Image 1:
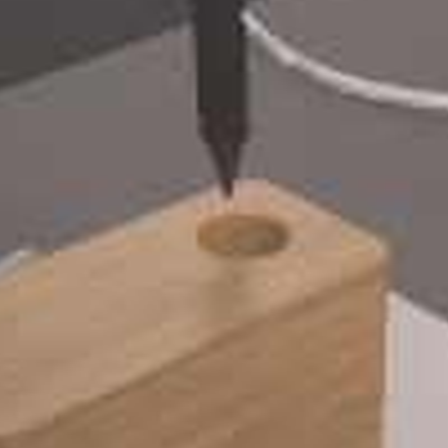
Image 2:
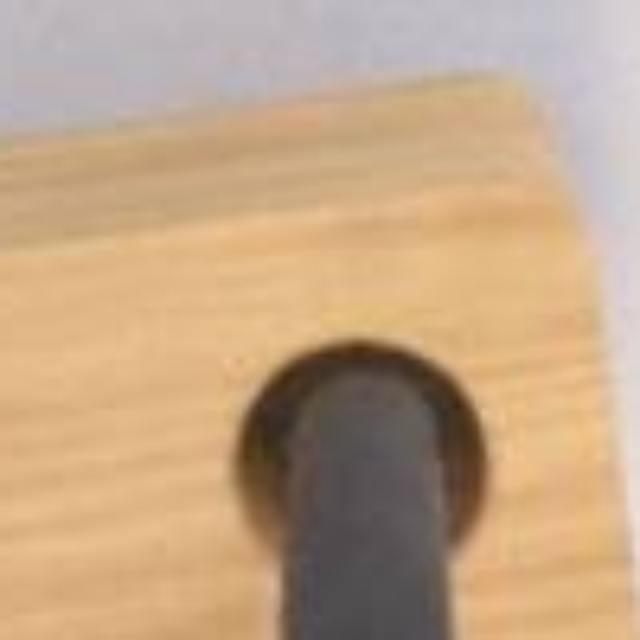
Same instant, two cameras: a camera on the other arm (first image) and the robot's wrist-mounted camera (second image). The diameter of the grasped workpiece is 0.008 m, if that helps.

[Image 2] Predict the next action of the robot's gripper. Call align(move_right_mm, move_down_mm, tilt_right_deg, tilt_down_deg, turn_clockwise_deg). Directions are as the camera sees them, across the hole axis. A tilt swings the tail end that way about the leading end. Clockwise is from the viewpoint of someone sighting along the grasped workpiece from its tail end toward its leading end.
align(-0.1, 4.4, 1, 1, 0)
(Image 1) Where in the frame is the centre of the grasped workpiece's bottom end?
(228, 198)
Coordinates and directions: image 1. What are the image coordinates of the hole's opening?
(242, 234)
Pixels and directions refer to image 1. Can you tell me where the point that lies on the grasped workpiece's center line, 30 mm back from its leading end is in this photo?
(218, 22)
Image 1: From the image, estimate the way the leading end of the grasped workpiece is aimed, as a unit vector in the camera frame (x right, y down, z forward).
[0.04, 0.90, 0.44]
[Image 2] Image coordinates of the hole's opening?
(361, 467)
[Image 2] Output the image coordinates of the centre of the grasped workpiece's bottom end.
(364, 408)
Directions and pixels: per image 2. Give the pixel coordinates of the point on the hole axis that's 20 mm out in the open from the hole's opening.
(365, 543)
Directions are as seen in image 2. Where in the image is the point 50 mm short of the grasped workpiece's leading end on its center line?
(366, 593)
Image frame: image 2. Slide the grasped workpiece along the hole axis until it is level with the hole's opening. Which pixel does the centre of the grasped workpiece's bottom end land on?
(363, 393)
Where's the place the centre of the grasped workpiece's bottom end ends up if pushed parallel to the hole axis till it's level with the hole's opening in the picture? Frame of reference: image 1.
(229, 223)
